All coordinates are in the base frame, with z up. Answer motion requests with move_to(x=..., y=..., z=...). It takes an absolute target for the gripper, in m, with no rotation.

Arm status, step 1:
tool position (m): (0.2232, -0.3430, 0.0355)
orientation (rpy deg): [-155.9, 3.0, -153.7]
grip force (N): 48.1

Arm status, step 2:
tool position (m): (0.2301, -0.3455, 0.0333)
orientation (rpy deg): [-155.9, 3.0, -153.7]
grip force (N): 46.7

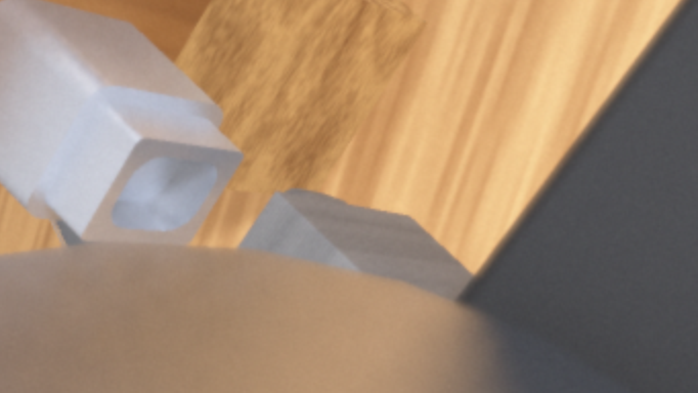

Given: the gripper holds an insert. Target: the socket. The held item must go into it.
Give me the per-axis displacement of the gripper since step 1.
(0.0069, -0.0025, -0.0022)
